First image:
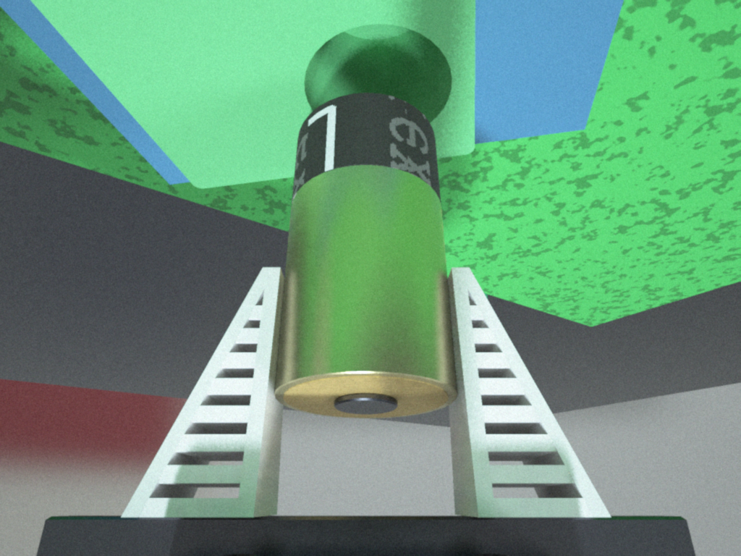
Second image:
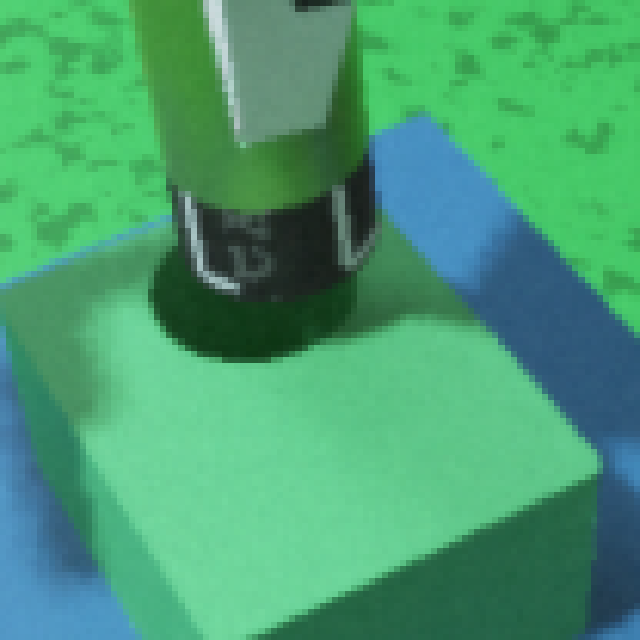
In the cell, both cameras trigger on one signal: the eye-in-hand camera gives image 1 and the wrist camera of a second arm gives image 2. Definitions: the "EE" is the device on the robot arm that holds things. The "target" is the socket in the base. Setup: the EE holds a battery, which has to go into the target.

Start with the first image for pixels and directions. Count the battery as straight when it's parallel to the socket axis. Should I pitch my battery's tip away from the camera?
No.
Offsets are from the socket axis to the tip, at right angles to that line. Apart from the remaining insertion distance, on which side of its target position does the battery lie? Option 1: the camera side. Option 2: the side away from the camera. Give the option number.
2
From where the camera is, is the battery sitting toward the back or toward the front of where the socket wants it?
back
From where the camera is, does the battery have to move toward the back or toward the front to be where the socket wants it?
front
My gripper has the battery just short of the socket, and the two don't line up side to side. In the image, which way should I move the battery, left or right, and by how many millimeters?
Right, 2.9 mm
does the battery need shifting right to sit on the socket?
yes
